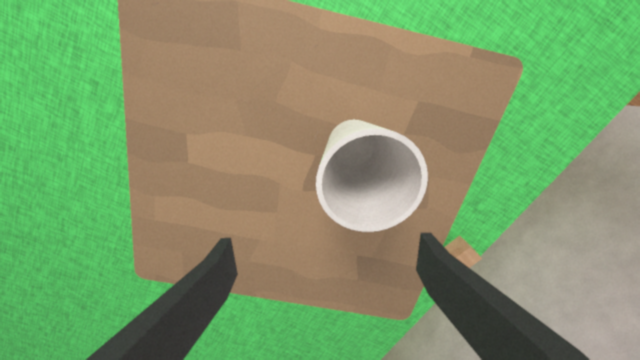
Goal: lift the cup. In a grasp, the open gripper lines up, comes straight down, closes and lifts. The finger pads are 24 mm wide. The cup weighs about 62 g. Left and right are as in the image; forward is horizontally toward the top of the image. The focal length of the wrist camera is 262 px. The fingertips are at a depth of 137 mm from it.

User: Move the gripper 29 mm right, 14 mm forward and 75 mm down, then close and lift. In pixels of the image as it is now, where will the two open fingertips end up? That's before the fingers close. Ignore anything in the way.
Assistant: [300, 180] and [425, 176]

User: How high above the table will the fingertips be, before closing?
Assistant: 65 mm

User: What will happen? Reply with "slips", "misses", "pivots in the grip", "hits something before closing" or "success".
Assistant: success
